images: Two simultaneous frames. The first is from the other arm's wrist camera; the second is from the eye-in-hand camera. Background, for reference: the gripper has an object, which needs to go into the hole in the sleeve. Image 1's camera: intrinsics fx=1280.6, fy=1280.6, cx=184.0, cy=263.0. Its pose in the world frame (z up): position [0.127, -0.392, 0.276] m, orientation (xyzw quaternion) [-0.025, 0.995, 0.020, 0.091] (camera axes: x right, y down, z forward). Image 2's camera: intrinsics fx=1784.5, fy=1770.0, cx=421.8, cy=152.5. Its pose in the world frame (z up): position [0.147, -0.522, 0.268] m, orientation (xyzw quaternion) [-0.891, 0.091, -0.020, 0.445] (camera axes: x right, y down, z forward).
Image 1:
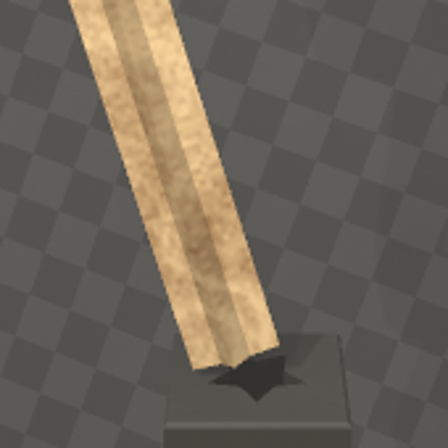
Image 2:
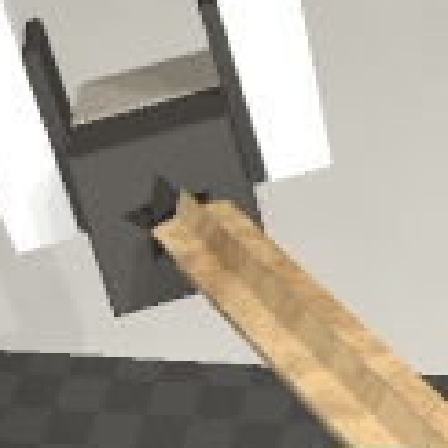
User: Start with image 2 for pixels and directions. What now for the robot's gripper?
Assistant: Swing the object's back end 20° to the left and 9° nearer to the camera, pivoting on its tip. Move the object 0.0022 m to the left and 0.0007 m nearer to the camera. Then slide it straight in.
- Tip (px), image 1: [237, 353]
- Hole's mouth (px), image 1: [257, 375]
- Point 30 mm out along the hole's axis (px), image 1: [255, 78]
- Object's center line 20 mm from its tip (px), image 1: [173, 160]
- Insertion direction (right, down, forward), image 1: [0.03, 0.90, 0.43]
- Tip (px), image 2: [192, 227]
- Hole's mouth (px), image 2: [171, 217]
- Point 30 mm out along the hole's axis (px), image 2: [175, 308]
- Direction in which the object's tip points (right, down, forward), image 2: [-0.47, -0.34, 0.81]
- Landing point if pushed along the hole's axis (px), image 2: [192, 222]
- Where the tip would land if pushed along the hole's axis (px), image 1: [237, 369]
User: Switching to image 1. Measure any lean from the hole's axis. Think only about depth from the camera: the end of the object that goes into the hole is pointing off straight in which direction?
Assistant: Toward the camera
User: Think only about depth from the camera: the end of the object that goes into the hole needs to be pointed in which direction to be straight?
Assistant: Away from the camera
